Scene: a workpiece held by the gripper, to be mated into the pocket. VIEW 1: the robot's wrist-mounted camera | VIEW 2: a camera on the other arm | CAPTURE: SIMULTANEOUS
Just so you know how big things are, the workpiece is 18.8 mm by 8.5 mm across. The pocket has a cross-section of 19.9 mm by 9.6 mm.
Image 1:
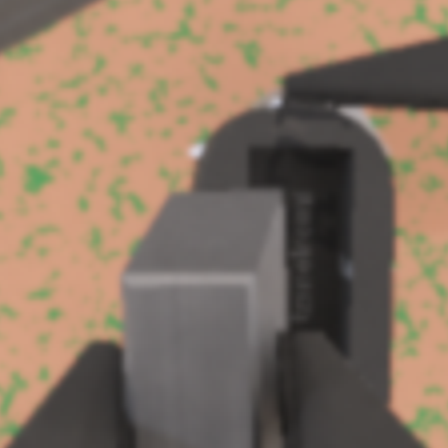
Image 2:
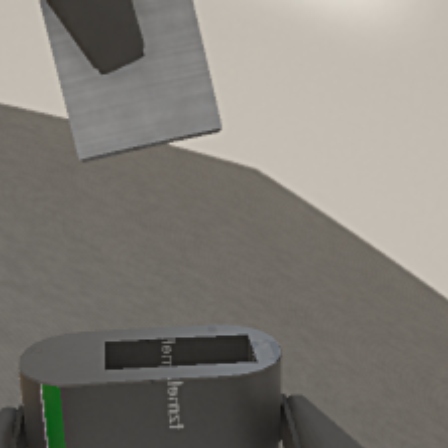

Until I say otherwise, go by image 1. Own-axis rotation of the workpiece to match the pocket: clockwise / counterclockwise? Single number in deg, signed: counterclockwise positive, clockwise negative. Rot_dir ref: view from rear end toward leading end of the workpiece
-3
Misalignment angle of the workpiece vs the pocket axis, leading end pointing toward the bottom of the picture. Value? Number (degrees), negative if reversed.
-10
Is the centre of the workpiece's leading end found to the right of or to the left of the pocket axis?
Left
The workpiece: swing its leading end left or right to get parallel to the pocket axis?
Left
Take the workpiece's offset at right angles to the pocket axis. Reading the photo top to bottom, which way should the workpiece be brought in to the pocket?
Toward the top
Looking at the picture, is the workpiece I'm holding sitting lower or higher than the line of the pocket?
lower
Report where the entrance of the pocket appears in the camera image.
(299, 255)
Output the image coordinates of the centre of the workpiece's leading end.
(231, 309)
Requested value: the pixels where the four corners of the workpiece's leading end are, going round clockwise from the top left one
(177, 197), (275, 195), (282, 419), (188, 419)
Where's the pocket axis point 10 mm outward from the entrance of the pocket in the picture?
(310, 263)
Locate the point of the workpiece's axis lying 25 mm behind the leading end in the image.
(195, 412)
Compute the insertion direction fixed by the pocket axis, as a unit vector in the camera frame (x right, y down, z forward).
[0.00, -0.15, 0.99]
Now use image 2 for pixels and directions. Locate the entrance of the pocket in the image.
(179, 351)
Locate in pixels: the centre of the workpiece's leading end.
(149, 146)
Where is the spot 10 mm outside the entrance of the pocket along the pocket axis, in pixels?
(176, 281)
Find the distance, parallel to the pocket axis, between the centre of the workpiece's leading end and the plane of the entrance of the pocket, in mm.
26.7 mm
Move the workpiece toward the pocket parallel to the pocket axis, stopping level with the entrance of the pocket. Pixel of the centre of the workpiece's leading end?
(158, 331)
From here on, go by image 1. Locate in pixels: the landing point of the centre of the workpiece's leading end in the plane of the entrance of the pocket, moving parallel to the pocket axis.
(213, 281)
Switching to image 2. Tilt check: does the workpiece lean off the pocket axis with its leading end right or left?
Right
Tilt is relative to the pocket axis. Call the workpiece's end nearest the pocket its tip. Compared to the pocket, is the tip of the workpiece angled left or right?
Right.
